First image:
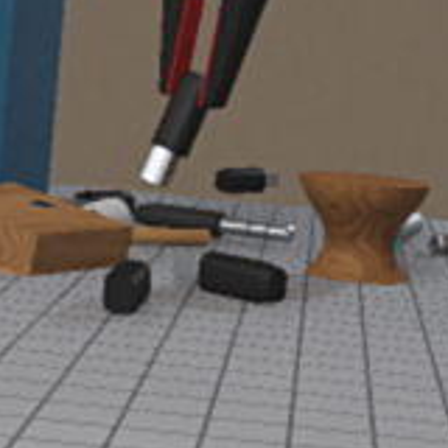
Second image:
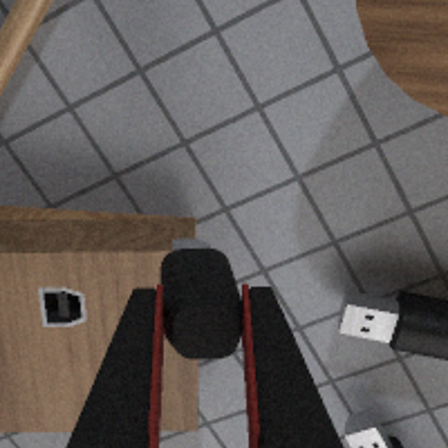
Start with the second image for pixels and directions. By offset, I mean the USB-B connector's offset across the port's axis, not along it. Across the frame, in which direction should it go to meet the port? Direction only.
left
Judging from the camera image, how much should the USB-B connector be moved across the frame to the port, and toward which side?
25 mm toward the left
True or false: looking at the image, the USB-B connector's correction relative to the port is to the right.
False
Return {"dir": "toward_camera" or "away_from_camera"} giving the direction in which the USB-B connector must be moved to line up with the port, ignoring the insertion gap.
{"dir": "away_from_camera"}
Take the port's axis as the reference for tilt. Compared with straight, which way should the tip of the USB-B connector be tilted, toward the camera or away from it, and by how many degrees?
Toward the camera, 16°
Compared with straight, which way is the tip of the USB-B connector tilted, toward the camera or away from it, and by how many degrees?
Away from the camera, 16°
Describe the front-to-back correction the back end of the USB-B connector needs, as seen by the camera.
Leaning away from the camera
